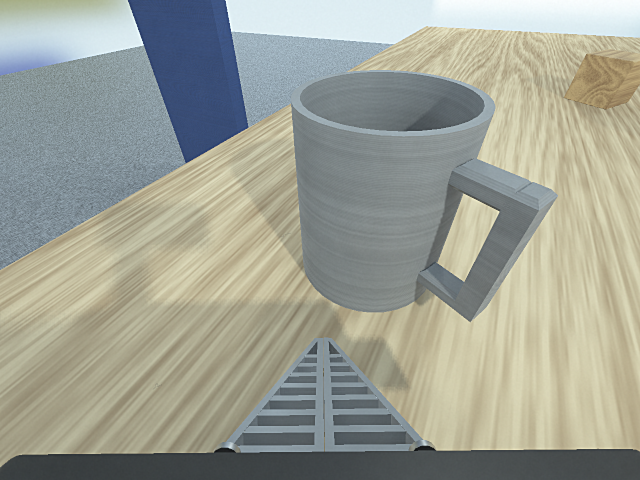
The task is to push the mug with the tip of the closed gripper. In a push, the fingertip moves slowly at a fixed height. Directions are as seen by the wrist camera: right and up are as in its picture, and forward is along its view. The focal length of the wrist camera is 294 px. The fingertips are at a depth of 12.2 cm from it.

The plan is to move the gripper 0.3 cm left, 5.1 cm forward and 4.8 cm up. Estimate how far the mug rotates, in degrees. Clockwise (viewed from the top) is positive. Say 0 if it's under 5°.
23
